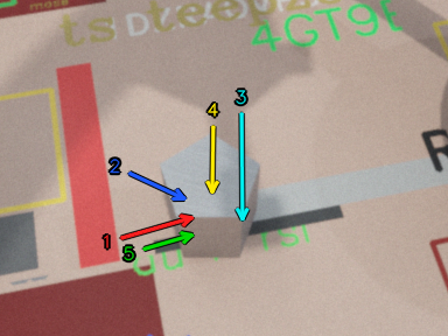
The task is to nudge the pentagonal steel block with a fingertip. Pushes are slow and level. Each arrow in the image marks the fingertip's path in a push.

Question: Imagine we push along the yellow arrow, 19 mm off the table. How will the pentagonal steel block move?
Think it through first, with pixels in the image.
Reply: The push goes from (213, 127) to (212, 191).
In the image, it goes mostly down.
The center of mass is at (211, 202).
The push's line passes through the center of mass.
Pushing down, through the center of mass, slides it with almost no turn.
Answer: It slides along with almost no turn.
